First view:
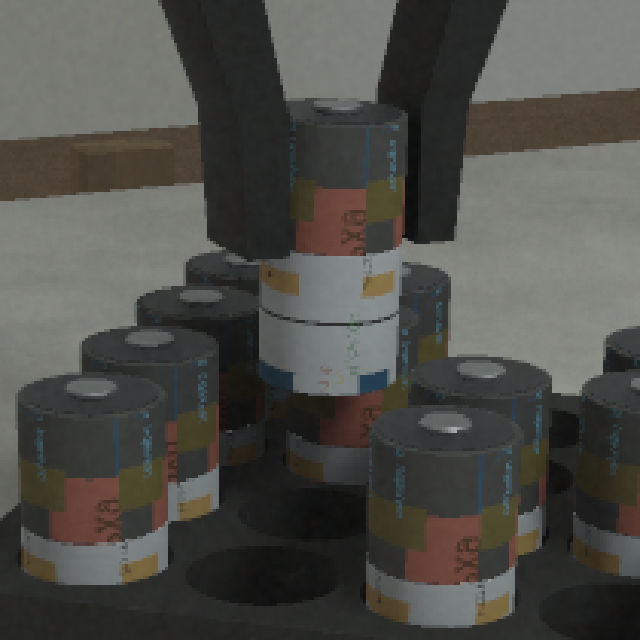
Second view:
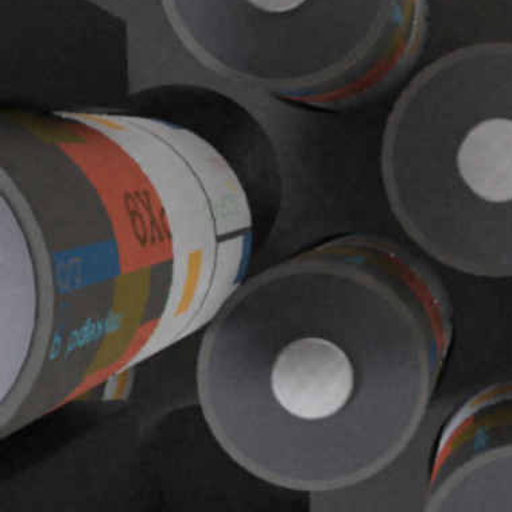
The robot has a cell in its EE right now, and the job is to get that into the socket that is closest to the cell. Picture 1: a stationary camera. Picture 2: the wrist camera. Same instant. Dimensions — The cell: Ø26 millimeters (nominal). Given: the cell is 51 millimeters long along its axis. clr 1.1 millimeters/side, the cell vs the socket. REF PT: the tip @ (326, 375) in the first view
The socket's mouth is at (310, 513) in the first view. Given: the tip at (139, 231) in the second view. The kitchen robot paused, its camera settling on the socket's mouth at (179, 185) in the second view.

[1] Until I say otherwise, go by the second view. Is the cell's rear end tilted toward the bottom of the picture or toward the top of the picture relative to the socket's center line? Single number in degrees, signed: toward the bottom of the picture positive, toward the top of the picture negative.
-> 1

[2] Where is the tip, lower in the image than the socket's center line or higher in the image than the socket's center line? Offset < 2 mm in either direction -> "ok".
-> lower

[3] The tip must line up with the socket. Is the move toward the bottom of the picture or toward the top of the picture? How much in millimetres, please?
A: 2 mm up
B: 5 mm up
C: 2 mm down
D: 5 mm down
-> B

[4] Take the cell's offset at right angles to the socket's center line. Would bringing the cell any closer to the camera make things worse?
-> Yes

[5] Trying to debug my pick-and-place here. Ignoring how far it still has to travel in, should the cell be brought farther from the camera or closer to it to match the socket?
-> Farther
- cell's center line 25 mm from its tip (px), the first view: (331, 246)
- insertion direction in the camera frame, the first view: [-0.03, 0.93, 0.37]
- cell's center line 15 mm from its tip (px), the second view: (83, 243)
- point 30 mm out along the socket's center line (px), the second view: (93, 191)
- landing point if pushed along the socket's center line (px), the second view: (205, 218)
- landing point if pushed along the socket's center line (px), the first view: (324, 504)
